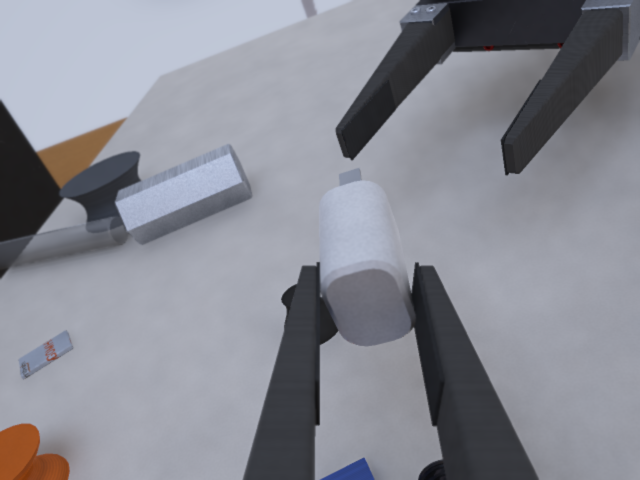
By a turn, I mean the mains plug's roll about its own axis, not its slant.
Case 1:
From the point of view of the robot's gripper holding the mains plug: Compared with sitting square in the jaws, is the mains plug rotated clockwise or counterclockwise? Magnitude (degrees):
20 deg counterclockwise
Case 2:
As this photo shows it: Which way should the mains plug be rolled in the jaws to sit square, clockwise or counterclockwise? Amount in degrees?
20 deg clockwise
